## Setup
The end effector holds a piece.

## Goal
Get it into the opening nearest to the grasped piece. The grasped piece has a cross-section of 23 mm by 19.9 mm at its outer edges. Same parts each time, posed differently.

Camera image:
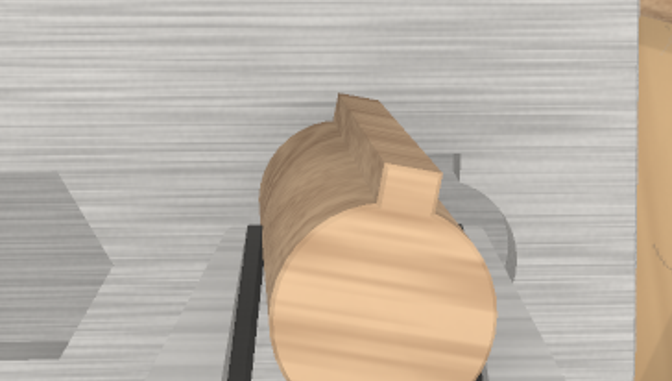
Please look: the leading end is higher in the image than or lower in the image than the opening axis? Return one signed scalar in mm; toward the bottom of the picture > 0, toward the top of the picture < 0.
-8
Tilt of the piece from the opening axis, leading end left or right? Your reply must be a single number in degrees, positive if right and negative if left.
-3.2
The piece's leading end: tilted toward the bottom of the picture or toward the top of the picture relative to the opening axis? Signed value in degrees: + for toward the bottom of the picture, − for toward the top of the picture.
0.6

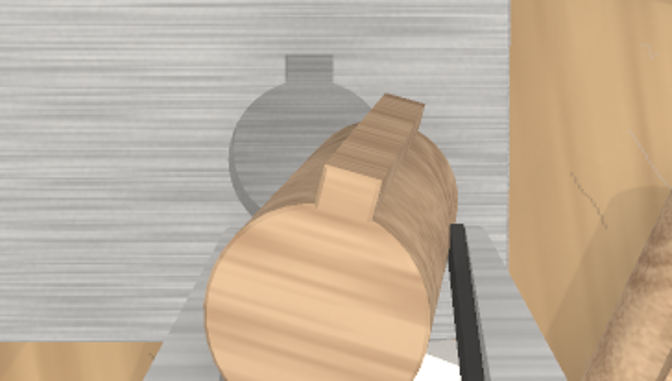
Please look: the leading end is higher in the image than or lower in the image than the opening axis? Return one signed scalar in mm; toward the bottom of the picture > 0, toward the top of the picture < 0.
4
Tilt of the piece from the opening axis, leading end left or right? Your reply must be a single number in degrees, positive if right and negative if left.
7.6
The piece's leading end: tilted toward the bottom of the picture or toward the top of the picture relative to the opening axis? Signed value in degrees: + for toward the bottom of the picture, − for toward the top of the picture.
0.5

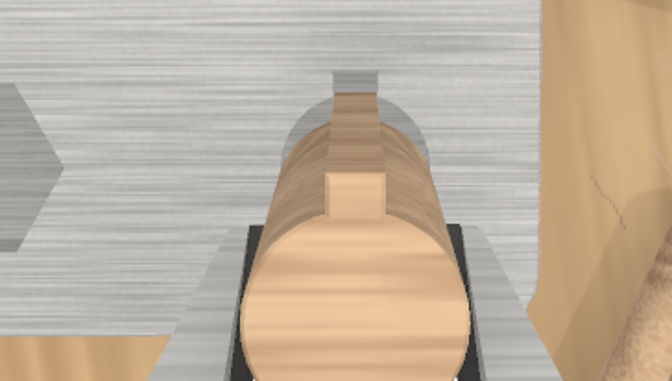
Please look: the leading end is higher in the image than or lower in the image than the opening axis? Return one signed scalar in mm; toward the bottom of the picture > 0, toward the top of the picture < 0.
0
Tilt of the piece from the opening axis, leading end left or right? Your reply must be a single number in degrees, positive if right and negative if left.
0.0
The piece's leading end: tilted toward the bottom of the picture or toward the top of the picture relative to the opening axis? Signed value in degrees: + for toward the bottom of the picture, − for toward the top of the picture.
0.0

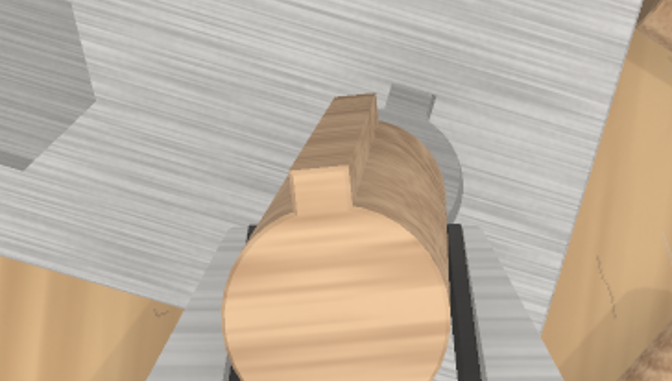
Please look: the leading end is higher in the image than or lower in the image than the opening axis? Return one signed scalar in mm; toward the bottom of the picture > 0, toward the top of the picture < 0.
-1
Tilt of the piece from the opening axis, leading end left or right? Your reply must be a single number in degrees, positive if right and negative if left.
2.7
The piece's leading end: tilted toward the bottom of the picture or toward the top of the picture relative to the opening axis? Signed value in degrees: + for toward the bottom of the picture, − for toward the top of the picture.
0.6

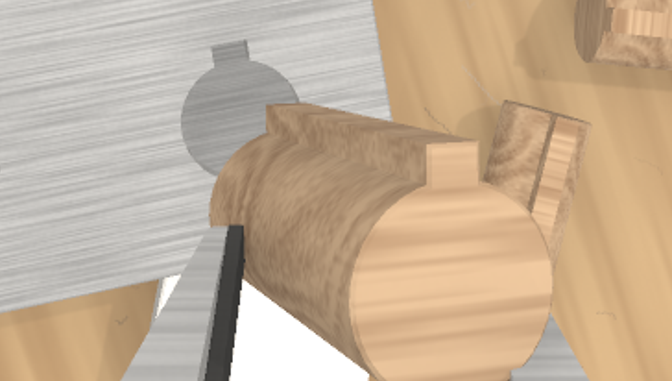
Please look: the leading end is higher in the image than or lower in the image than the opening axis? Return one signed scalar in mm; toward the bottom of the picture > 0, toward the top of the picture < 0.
3
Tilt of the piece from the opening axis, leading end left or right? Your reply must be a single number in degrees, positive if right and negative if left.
-10.7
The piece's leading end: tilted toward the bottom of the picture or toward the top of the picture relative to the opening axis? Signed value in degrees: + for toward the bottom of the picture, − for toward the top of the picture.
2.1

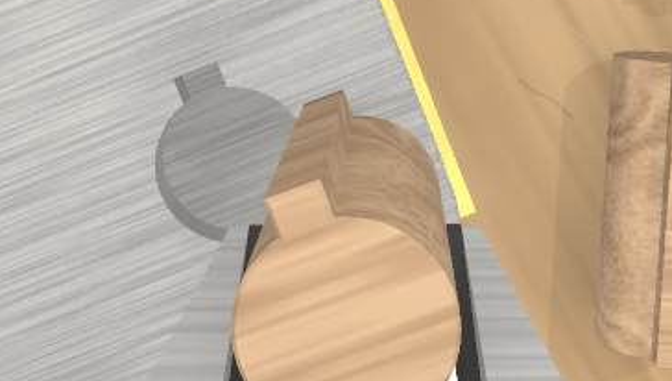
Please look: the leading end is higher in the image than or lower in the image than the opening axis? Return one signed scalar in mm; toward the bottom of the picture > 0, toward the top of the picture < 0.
2
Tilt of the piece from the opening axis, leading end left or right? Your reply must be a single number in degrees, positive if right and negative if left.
1.7
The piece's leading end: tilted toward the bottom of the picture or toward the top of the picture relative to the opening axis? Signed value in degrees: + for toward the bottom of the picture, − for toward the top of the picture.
-1.1
